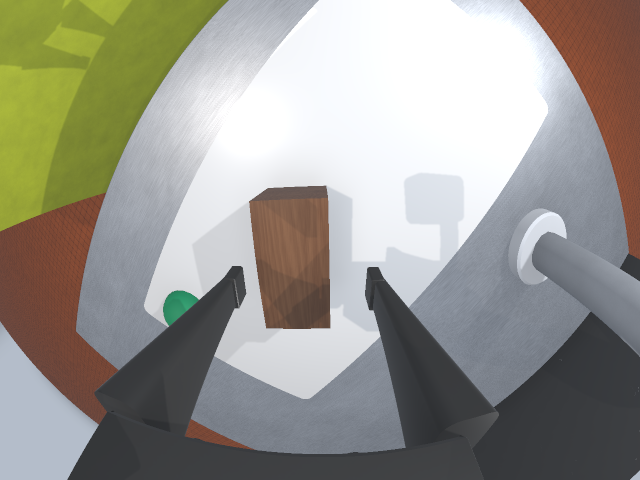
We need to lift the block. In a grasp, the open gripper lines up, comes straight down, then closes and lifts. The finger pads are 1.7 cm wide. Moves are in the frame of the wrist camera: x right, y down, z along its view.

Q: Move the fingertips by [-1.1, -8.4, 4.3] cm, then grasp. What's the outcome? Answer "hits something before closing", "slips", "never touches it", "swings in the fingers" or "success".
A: never touches it

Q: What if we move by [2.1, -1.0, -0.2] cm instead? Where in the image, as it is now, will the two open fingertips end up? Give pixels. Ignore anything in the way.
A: [277, 265] and [400, 265]

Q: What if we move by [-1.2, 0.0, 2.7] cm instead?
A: [239, 274] and [342, 275]

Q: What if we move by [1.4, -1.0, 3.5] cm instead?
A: [275, 260] and [375, 260]

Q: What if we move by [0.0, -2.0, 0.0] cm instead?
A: [244, 248] and [366, 249]

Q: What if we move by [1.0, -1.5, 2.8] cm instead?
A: [269, 253] and [373, 254]

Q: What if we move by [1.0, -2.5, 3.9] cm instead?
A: [271, 241] and [370, 241]

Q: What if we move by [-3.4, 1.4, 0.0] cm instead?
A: [197, 298] and [310, 303]

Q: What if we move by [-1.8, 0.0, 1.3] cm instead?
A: [225, 277] and [336, 279]
